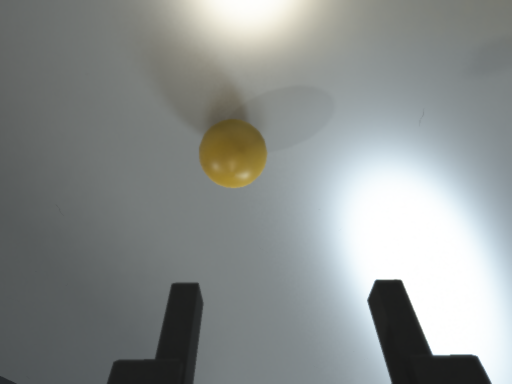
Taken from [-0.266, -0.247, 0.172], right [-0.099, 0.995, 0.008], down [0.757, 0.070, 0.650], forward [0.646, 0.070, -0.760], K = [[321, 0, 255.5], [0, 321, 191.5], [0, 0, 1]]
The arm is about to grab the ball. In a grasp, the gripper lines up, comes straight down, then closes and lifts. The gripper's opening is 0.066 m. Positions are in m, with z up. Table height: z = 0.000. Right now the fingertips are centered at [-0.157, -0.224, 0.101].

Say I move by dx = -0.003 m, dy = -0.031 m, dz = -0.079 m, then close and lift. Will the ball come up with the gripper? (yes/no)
yes
